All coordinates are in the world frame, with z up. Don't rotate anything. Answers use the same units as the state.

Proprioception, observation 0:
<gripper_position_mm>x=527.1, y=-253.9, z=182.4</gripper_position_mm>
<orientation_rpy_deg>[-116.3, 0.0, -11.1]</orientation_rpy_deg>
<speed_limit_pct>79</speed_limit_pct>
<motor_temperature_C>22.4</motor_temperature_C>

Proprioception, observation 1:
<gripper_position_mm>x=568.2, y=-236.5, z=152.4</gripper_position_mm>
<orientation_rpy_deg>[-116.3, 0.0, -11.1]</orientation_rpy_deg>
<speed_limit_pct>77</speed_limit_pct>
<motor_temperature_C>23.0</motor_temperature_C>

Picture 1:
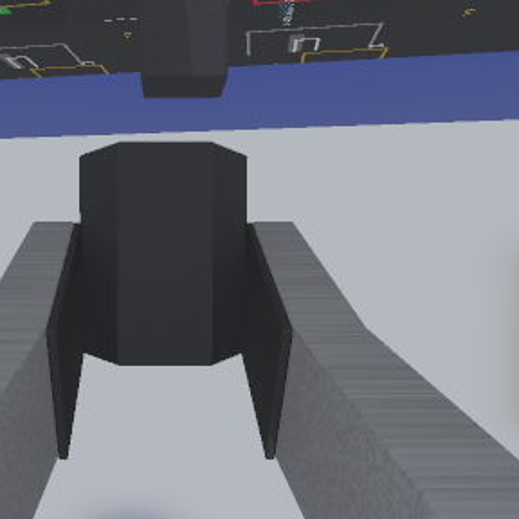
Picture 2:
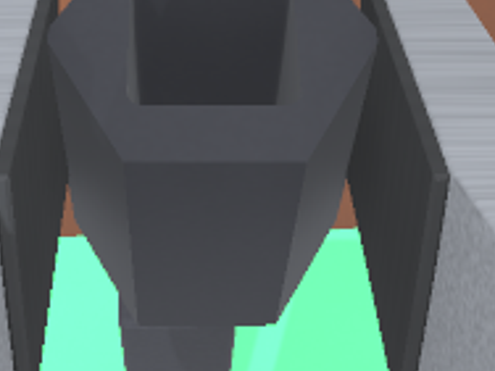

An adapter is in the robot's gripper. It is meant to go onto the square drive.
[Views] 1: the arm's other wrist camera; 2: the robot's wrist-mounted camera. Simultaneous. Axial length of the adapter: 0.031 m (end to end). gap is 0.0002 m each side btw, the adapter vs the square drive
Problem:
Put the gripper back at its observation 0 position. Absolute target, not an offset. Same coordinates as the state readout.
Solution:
x=527.1, y=-253.9, z=182.4
